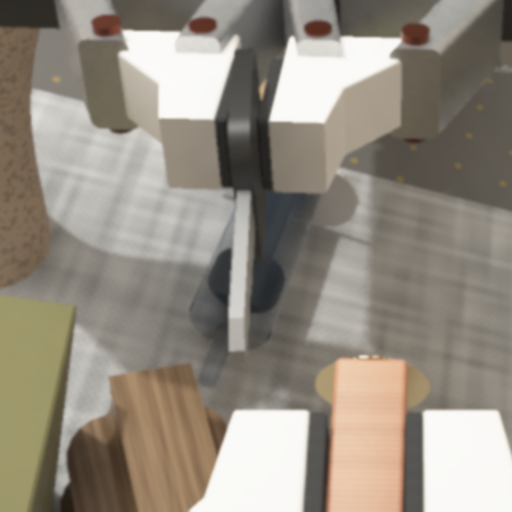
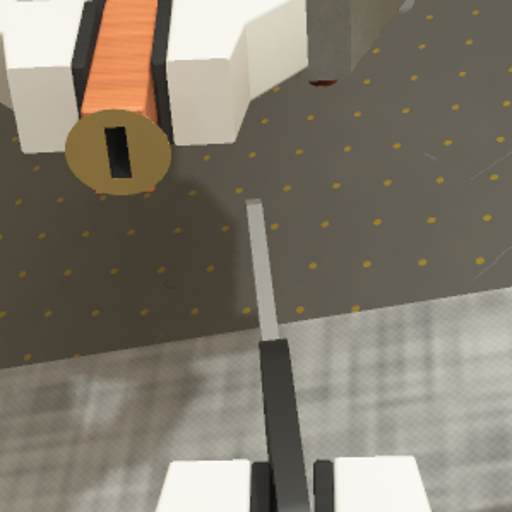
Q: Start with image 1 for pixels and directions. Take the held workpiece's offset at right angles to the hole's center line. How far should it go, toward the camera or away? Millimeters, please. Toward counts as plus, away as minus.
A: +6.0 mm
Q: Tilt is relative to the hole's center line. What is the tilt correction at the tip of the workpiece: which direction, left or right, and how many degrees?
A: Left, 4°
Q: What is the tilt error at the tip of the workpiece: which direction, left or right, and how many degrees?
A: Right, 4°
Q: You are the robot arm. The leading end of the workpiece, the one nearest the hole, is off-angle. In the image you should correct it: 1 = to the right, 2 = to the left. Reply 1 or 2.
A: 2
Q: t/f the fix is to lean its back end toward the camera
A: true
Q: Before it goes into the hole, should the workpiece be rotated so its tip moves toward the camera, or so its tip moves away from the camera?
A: It should be rotated so its tip moves away from the camera.
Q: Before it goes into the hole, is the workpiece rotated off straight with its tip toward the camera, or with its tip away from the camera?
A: It's rotated with its tip toward the camera.
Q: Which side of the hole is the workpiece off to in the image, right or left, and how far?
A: Left, 15.8 mm
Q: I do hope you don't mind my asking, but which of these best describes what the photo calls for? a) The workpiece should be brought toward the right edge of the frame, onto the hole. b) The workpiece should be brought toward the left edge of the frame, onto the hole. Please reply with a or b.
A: a
